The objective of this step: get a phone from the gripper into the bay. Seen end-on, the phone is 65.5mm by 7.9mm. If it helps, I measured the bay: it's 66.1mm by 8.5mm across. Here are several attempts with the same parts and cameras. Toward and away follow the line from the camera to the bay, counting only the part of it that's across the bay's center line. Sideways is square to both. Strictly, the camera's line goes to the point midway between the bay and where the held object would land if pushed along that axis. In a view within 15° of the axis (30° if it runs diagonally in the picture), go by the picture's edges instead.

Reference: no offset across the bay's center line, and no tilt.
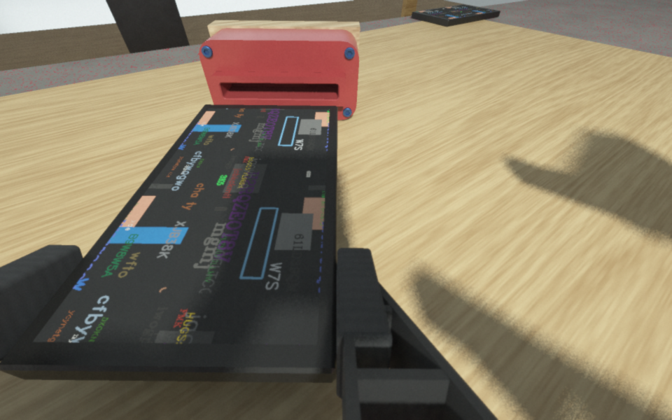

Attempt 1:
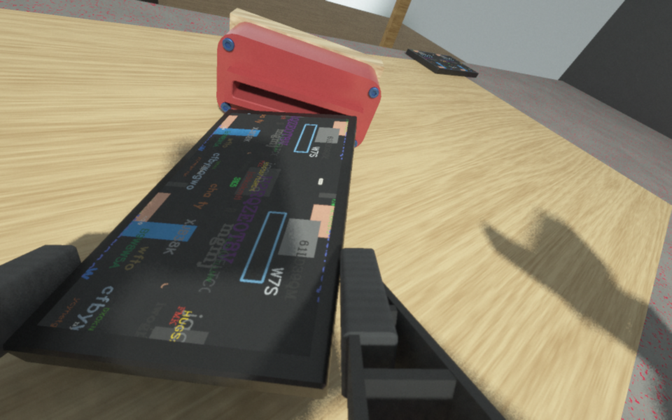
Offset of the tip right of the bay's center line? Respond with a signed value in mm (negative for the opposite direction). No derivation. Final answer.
0.0

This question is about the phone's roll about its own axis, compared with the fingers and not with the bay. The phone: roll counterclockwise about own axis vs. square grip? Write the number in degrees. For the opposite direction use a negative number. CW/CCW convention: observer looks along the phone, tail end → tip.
0

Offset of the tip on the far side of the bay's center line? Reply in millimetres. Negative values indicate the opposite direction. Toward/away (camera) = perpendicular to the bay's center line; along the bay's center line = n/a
0.0

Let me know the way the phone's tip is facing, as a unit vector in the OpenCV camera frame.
[0.10, -0.67, 0.74]

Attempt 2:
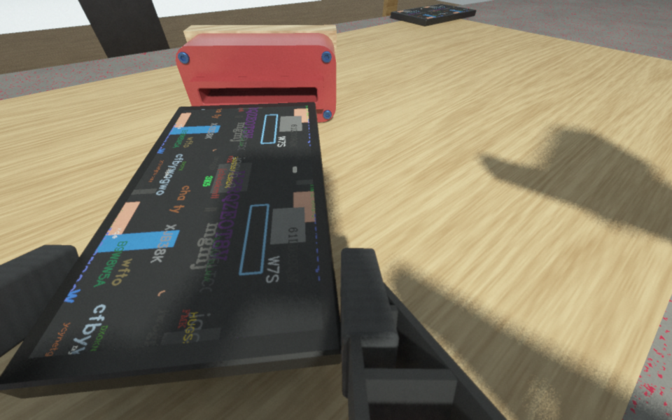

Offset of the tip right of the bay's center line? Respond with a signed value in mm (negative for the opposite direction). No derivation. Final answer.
-1.7

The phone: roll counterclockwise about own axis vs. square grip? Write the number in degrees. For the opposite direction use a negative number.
0

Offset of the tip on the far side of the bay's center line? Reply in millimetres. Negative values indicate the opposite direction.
-2.5

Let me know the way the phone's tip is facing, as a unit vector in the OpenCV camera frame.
[-0.10, -0.70, 0.70]

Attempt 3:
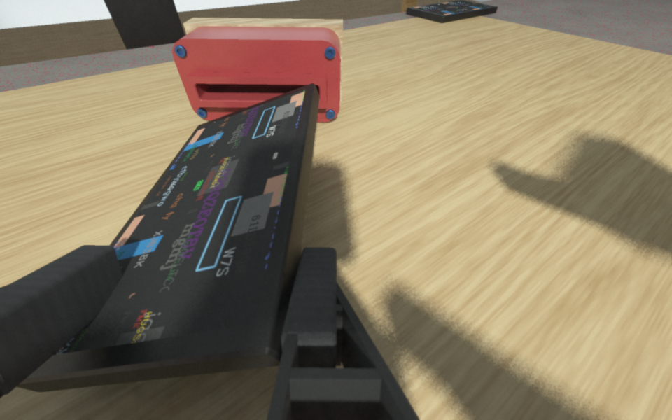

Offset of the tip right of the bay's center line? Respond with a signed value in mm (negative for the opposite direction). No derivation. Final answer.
3.2

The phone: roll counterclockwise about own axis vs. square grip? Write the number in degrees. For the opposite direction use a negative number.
20

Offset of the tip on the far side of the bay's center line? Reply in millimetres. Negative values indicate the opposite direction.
0.1

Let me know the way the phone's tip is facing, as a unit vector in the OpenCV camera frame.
[0.01, -0.70, 0.71]

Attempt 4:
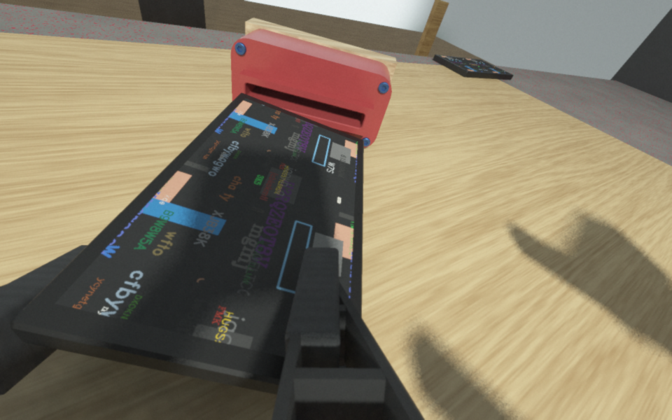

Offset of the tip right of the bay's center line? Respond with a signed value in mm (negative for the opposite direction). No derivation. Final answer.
2.6

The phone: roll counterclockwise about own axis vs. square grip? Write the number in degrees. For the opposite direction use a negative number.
-20

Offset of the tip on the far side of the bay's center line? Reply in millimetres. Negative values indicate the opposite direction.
1.7

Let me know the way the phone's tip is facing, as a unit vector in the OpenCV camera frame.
[0.08, -0.65, 0.75]

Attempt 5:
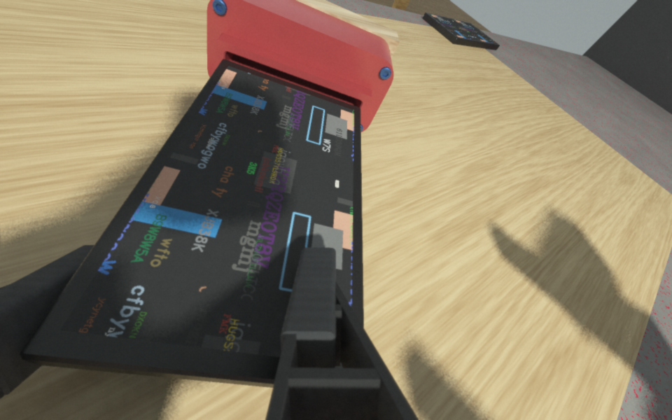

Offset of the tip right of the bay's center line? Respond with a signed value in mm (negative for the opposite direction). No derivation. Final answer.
-0.1

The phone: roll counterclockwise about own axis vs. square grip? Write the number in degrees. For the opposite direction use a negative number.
-19

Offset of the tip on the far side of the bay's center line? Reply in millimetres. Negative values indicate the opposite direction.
0.3

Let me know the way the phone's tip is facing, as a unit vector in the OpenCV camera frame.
[0.05, -0.78, 0.63]

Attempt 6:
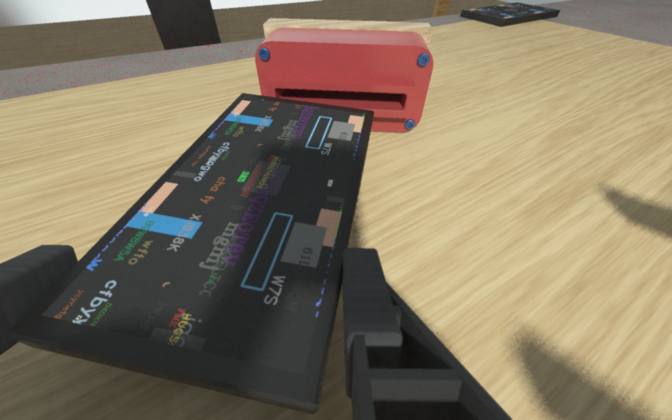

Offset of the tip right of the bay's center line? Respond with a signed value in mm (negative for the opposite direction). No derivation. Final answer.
-14.5

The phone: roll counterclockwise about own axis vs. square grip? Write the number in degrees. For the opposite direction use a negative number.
-3

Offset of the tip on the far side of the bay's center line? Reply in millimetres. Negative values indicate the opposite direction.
4.8

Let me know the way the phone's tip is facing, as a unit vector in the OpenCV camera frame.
[0.18, -0.71, 0.68]

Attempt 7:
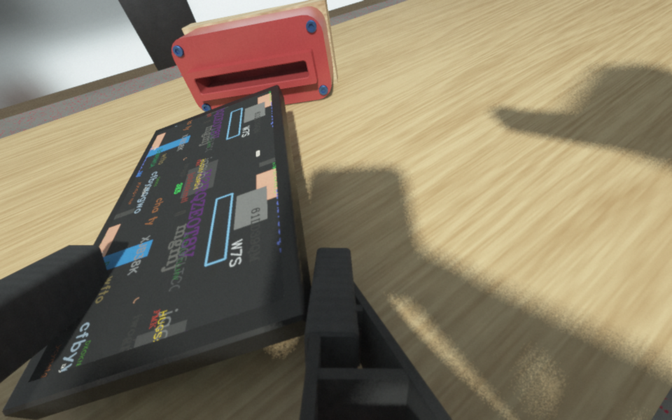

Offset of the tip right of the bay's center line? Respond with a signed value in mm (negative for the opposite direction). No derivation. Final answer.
-7.8

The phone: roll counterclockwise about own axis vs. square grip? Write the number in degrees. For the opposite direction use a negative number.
16

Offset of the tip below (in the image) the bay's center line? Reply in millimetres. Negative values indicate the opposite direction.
5.6

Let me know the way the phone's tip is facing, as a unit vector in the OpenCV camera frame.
[-0.19, -0.68, 0.70]
